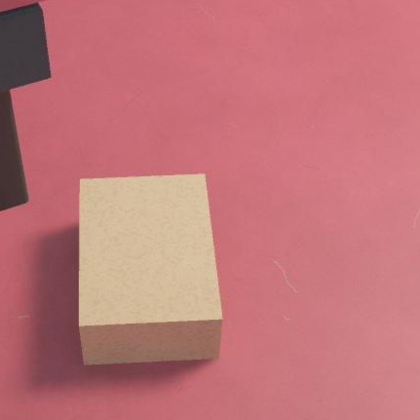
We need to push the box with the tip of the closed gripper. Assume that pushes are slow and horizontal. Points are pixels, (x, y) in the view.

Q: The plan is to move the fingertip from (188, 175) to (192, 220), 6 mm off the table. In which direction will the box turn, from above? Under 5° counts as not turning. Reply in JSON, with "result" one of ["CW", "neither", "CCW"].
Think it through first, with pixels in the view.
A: In the view, it goes mostly down.
The center of mass is at (146, 265). Projected to the push's height, it's at (147, 275).
The push's line passes right of the center of mass.
Pushing down, right of the center of mass, turns it clockwise.
Answer: {"result": "CW"}
